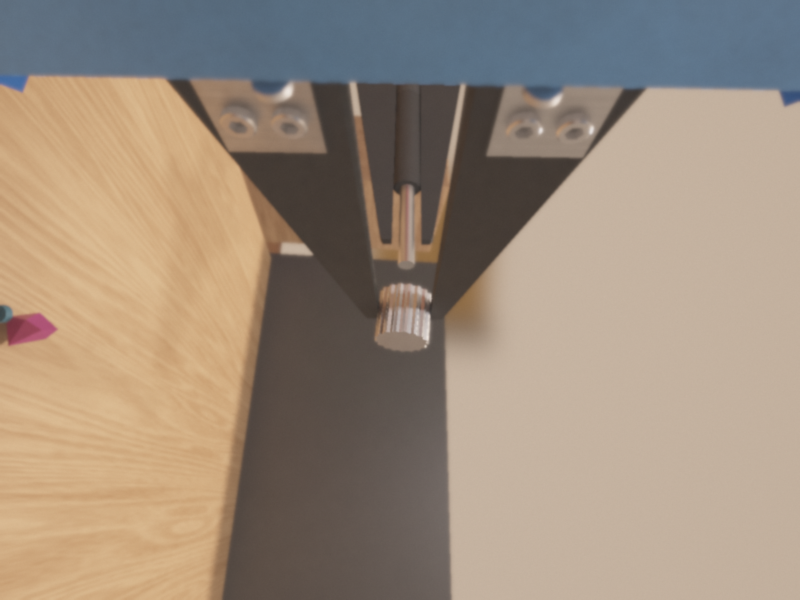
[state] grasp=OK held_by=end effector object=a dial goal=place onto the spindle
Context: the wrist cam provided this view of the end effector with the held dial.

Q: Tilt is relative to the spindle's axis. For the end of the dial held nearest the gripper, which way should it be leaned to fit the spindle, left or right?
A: right

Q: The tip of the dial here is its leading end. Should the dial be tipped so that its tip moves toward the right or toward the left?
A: Its tip should move toward the left.

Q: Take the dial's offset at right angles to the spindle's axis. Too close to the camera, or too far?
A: Too far.

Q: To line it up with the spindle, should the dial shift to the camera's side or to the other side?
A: the camera's side
